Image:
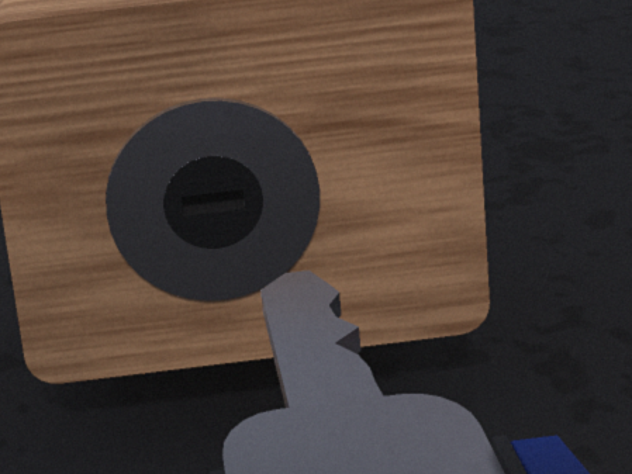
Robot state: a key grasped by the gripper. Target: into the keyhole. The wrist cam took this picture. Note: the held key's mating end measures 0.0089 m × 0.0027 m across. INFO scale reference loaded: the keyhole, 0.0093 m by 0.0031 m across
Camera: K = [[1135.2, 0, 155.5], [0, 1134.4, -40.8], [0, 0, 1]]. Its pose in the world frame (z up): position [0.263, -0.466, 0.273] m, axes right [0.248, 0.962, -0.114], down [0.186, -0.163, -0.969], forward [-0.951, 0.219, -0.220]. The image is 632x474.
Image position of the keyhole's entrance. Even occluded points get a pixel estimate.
[213, 202]

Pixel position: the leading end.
[298, 282]

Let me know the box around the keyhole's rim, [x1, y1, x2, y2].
[181, 189, 245, 216]

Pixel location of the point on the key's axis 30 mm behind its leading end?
[352, 456]

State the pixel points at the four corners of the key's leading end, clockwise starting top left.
[285, 273], [308, 270], [311, 292], [287, 295]

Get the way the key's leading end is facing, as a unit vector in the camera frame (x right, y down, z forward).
[-0.03, -0.22, 0.98]

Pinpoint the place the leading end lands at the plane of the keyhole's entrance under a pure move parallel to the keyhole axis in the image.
[254, 143]

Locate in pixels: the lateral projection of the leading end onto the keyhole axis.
[243, 358]

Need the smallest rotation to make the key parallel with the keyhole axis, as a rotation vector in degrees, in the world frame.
[0, 0, 0]

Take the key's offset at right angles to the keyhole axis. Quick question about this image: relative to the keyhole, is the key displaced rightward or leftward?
It's displaced rightward.

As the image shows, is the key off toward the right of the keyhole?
Yes

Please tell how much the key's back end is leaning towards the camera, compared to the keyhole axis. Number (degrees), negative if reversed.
0

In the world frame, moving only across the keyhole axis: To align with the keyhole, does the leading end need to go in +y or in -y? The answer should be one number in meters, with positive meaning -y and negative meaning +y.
0.007

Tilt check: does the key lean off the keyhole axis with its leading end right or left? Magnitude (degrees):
0°

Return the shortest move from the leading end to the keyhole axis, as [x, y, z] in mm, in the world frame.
[-1.5, -6.8, -8.6]

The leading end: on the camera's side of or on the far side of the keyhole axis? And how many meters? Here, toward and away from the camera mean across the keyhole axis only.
Camera's side, 0.008 m

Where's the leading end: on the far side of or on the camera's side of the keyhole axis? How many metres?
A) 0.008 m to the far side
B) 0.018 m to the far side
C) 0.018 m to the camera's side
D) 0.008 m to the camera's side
D

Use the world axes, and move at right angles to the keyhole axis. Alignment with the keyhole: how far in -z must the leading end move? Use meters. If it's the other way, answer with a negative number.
0.009

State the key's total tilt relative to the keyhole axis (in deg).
0°
